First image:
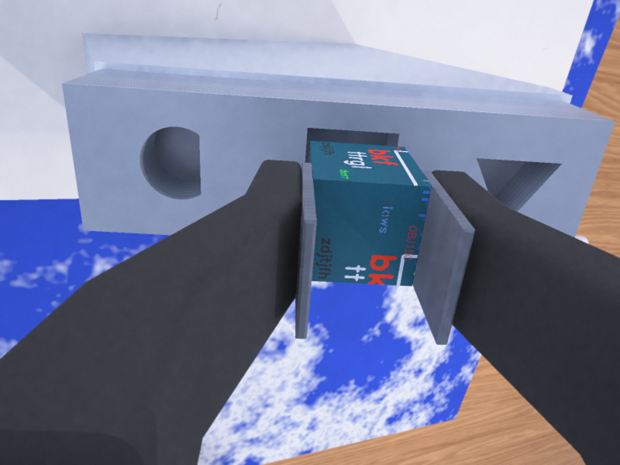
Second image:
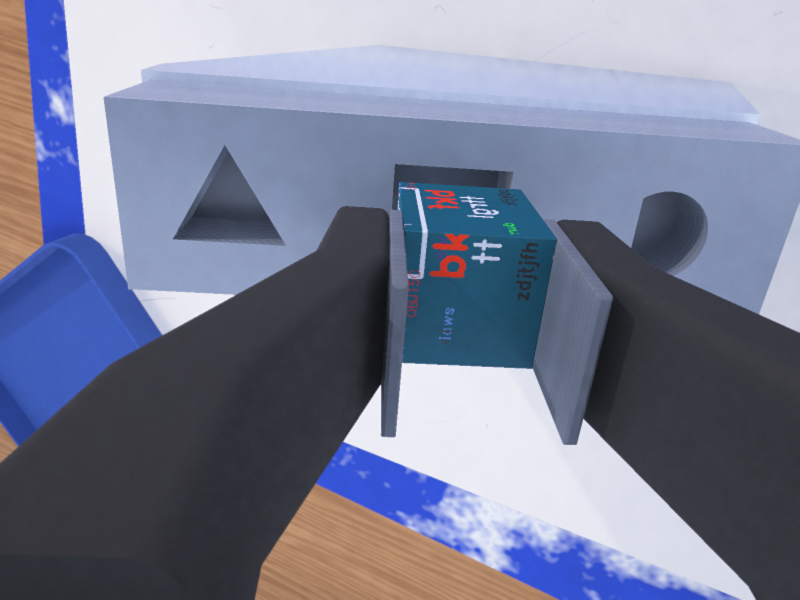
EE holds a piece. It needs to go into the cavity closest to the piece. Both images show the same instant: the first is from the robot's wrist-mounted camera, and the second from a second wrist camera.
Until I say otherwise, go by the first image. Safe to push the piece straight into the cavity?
Yes. It's lined up and straight, so slide it straight in.

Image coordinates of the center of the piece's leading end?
[352, 188]

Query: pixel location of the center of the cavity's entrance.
[348, 174]

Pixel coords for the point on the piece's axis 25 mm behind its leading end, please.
[364, 230]

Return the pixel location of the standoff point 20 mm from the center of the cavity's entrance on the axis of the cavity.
[356, 201]

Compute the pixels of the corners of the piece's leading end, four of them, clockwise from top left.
[310, 140], [404, 146], [391, 231], [304, 226]

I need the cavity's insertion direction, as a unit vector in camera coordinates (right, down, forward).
[-0.02, -0.44, 0.90]

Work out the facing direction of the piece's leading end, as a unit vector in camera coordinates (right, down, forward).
[-0.02, -0.44, 0.90]

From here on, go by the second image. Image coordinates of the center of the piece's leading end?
[453, 243]

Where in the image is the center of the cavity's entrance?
[448, 224]

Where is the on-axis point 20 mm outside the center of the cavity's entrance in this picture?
[458, 259]

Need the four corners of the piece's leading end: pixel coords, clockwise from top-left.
[399, 181], [520, 189], [503, 298], [391, 293]

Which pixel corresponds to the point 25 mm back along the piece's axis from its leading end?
[469, 296]

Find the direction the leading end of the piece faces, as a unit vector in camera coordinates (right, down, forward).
[-0.03, -0.44, 0.90]

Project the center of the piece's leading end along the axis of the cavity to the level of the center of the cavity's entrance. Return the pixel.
[448, 225]

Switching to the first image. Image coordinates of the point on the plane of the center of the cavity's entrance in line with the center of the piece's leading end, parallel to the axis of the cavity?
[348, 174]
